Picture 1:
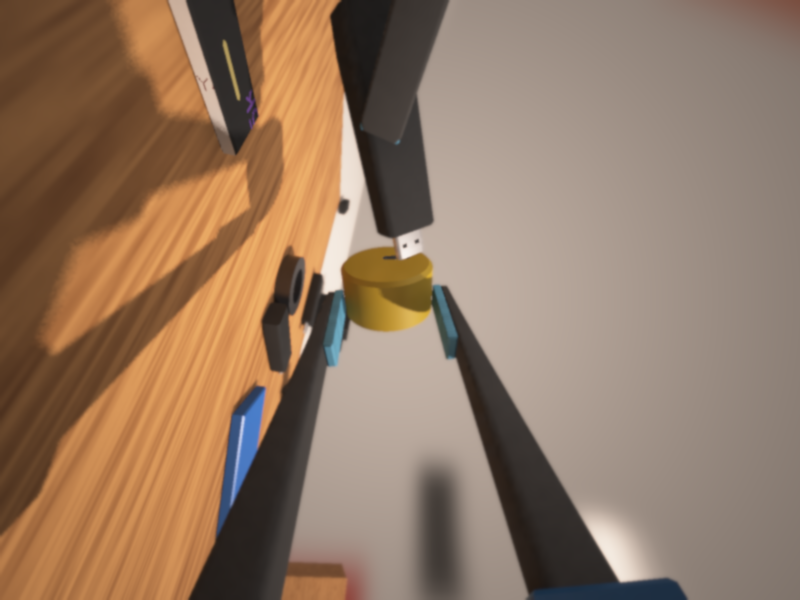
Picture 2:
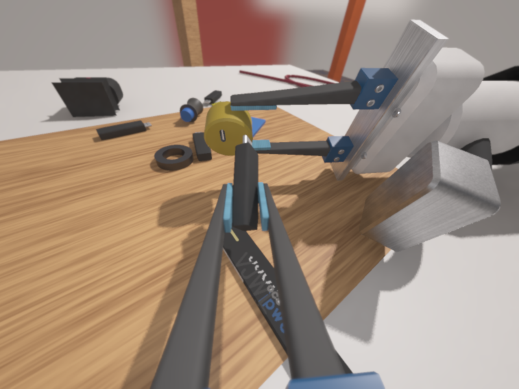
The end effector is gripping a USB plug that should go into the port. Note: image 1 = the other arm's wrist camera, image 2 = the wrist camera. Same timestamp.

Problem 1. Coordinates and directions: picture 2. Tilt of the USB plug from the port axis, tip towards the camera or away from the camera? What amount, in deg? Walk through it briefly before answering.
Tip at (247,139)
30 mm back along its center line: (246,190)
If it were straight, that would be at (249,185)
The difference has a component of 5.8 px away from the camera
At about 1.18 px/mm, that's 5.8 / 1.18 = 4.9 mm
Its back end leans asin(4.9 / 30) = 9° that way, so its tip points towards the camera
Final answer: towards, 9 degrees

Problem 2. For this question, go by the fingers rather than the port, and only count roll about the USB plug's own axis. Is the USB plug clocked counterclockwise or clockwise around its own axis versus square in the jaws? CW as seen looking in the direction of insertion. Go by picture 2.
counterclockwise

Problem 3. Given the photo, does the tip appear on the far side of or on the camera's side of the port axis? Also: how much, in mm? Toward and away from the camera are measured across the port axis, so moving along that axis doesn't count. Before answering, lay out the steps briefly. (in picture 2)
Picture 2: tip at (247,139), port at (222,136)
Picture 1: tip at (410,254), port at (396,257)
Let g be the gap along the axis, d the offset away from picture 2's camera, and s the offset to the right in picture 2
s ≈ 13.7 mm
In picture 2 it looks 0.3 mm out along the axis: 0.66 g + 0.75 d - 0.07 s = 0.3
In picture 1 it looks 0.6 mm out along the axis: 0.92 g + 0.01 d - 0.4 s = 0.6
Solving: g = 6.7 mm, d = -4.2 mm
Final answer: camera's side, 4.2 mm

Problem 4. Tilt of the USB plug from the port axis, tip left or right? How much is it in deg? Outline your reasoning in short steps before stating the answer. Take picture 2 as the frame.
Tip at (247,139)
30 mm back along its center line: (246,190)
If it were straight, that would be at (249,185)
The difference has a component of 2.4 px left
At about 2.13 px/mm, that's 2.4 / 2.13 = 1.1 mm
Its back end leans asin(1.1 / 30) = 2° that way, so its tip points right
Final answer: right, 2 degrees

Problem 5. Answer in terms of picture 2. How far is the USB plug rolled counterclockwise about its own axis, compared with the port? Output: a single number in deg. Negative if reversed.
26
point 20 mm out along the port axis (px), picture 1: (394,191)
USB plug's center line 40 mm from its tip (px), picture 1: (375,64)
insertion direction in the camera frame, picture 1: [0.03, 0.85, 0.53]
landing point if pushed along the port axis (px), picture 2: (247,131)
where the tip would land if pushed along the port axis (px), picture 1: (410,276)

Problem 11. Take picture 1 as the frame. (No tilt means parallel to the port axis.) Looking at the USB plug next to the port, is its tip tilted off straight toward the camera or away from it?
Its tip is tilted off toward the camera.
